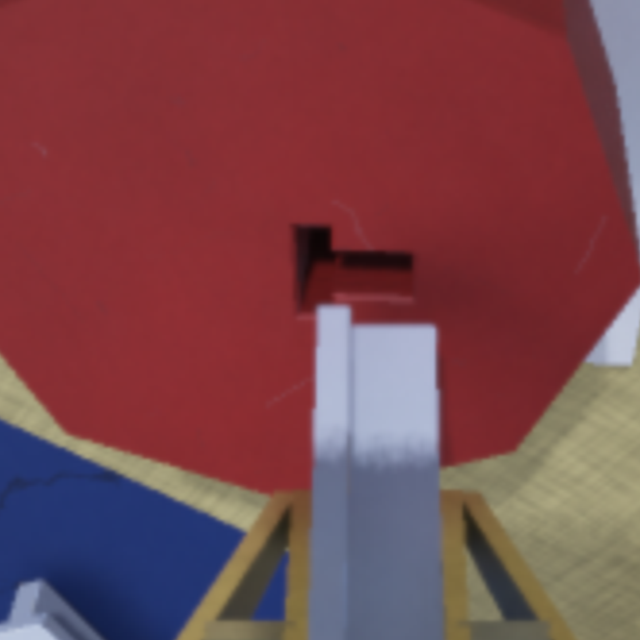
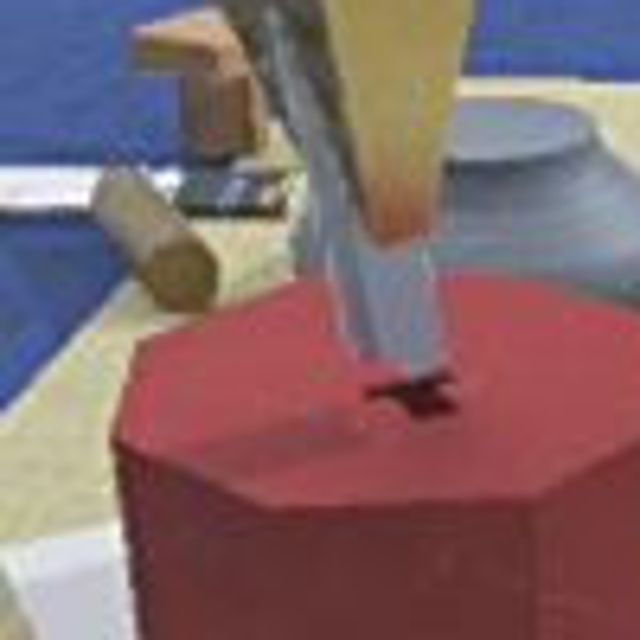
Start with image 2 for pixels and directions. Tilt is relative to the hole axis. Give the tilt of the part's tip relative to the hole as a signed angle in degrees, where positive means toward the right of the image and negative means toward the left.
+8°
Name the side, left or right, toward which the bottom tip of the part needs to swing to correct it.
left
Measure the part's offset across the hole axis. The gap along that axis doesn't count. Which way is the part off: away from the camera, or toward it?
toward
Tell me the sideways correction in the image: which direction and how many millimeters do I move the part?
Right, 1.2 mm
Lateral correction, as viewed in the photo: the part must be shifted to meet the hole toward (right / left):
Right
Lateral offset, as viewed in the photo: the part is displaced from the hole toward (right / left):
Left
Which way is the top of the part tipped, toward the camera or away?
toward
